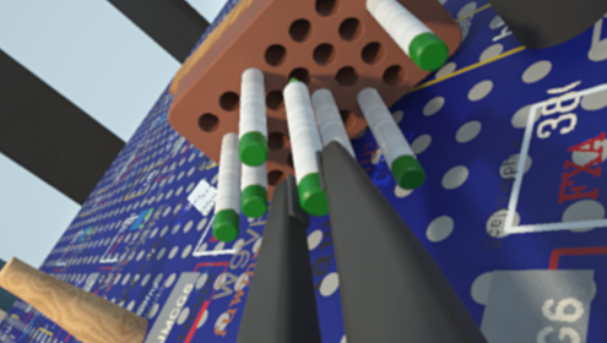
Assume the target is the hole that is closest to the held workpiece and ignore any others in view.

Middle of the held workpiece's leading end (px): (292, 78)
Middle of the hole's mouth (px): (299, 78)
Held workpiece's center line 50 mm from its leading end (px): (302, 125)
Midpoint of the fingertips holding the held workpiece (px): (310, 169)
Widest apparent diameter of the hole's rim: 23 px
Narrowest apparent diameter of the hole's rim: 22 px
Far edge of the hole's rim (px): (302, 88)
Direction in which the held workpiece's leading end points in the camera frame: [0.00, -0.52, 0.85]
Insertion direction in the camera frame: [0.00, -0.52, 0.85]
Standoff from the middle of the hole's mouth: 8.2 mm
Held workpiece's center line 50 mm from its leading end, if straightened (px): (302, 125)
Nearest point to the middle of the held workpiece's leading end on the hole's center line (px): (301, 84)
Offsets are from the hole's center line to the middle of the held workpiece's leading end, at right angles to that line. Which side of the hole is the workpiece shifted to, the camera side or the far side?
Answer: The camera side, 4.0 mm.
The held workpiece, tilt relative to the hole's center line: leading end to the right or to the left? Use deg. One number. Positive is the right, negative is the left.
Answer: 0
